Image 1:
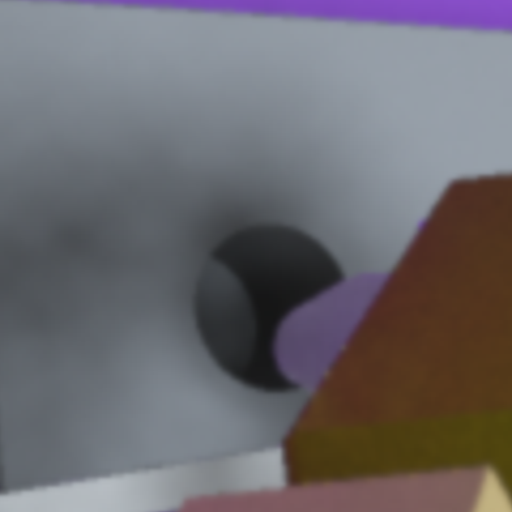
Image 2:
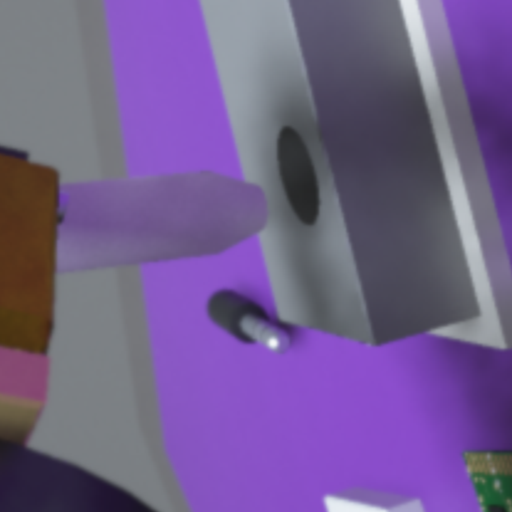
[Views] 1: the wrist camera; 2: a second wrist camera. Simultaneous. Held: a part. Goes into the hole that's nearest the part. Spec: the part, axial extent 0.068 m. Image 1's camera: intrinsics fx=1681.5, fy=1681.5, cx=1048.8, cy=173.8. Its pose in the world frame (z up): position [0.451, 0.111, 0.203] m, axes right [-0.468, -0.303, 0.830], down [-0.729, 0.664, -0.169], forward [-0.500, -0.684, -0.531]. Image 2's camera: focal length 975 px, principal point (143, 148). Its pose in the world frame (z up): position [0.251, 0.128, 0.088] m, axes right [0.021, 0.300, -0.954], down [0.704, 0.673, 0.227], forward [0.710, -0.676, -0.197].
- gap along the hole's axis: 11 mm
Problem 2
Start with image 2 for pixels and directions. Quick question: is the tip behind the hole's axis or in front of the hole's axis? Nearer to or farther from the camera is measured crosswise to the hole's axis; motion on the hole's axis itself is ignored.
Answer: in front
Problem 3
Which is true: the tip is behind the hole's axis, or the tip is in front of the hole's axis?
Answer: in front
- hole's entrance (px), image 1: (276, 307)
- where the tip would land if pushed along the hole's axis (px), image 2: (312, 193)
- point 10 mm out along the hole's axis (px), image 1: (329, 296)
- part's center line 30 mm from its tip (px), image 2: (96, 224)
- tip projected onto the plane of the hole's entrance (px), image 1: (251, 356)
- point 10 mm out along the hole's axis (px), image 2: (247, 188)
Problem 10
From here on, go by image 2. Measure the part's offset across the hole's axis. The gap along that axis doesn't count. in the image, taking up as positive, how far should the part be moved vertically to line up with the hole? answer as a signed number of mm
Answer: +4 mm
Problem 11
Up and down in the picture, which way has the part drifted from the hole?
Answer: Down
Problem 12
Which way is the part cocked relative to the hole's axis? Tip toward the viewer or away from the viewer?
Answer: away
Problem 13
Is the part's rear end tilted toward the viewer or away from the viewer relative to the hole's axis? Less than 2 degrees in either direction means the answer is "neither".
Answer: toward
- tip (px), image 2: (258, 207)
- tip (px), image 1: (307, 345)
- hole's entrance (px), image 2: (297, 175)
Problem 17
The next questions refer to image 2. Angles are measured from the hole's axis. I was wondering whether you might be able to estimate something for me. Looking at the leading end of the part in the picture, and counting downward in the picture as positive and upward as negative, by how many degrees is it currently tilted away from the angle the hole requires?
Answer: +8°
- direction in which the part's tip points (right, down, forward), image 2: [0.95, -0.08, 0.29]
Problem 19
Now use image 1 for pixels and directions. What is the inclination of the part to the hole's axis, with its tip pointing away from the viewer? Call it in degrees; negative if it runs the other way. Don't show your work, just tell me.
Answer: -8
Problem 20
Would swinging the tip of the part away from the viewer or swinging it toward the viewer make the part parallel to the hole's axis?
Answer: away
